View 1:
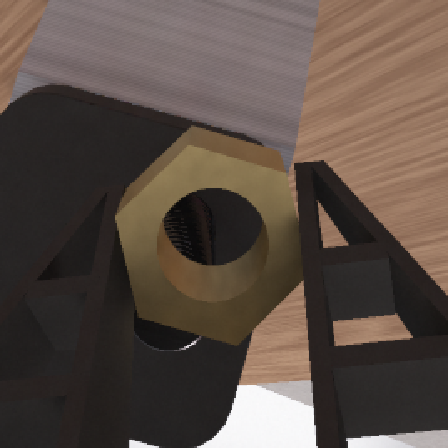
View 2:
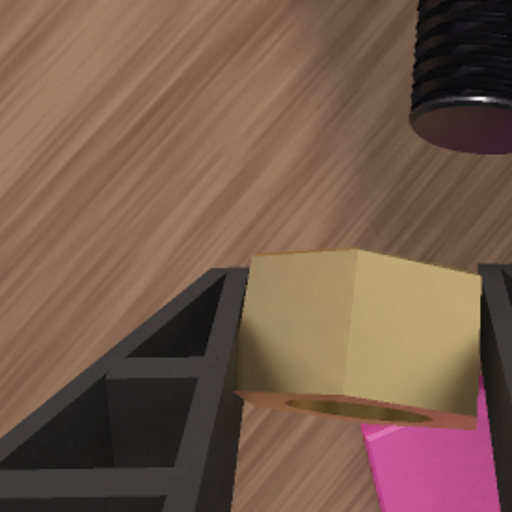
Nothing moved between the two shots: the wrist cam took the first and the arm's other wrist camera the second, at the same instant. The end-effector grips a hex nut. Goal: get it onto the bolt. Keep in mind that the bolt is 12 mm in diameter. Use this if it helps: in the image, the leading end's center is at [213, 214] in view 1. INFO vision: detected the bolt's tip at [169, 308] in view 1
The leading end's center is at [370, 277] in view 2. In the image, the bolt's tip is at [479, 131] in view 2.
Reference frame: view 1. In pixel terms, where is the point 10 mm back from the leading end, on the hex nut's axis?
[212, 244]
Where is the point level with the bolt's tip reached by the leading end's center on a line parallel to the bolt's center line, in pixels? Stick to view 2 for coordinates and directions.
[380, 174]
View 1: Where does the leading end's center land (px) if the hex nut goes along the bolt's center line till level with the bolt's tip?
[213, 192]
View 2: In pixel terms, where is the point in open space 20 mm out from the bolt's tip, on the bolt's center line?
[471, 419]
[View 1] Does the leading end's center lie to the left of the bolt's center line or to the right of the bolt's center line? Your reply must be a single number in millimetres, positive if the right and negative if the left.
4.5
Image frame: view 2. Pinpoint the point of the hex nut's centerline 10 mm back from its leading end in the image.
[358, 408]
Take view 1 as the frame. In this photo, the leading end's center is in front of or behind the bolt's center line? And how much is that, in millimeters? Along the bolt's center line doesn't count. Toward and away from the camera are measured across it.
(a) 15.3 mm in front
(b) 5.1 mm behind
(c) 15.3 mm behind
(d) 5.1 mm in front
a
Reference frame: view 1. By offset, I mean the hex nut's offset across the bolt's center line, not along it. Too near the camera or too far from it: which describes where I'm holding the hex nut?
Too near the camera.
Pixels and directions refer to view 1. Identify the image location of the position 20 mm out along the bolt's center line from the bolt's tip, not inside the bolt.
[158, 390]
